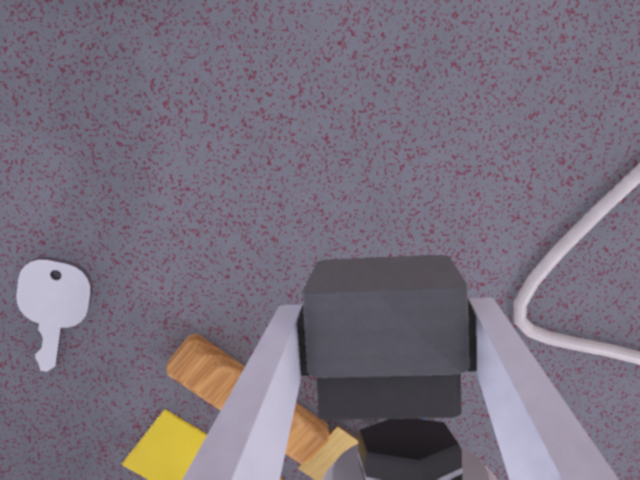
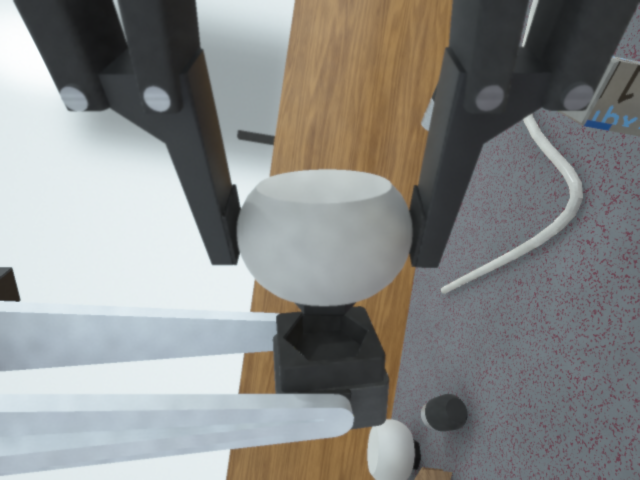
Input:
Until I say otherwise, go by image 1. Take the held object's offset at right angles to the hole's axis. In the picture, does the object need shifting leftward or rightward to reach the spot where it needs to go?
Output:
It needs shifting leftward.

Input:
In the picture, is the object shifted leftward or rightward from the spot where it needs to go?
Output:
It's shifted rightward.

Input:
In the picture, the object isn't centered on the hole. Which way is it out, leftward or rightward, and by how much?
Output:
Rightward, 3.4 mm
